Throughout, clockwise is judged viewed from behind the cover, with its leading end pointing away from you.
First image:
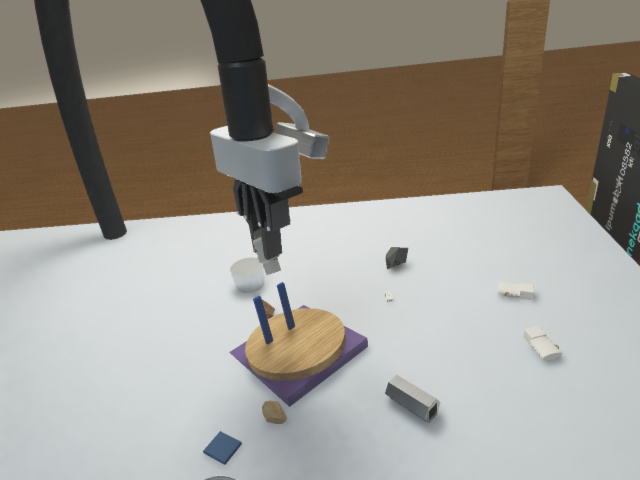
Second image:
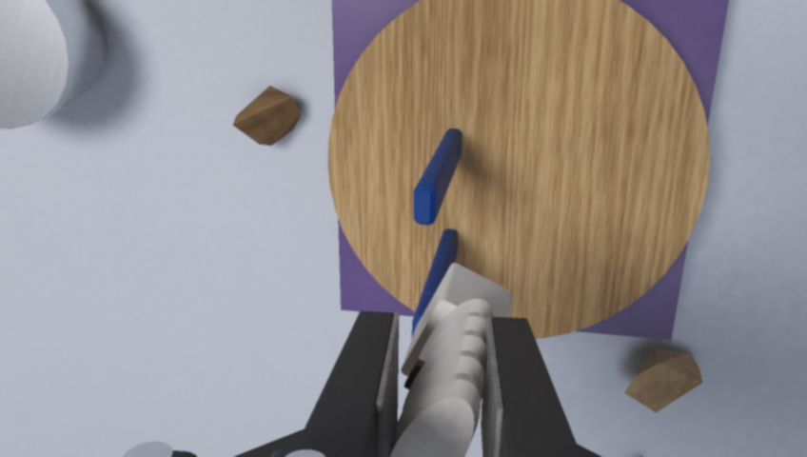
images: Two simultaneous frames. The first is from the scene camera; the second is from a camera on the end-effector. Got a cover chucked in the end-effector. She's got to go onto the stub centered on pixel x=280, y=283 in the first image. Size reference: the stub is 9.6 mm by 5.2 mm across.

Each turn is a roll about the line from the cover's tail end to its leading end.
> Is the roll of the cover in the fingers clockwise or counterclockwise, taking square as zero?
clockwise
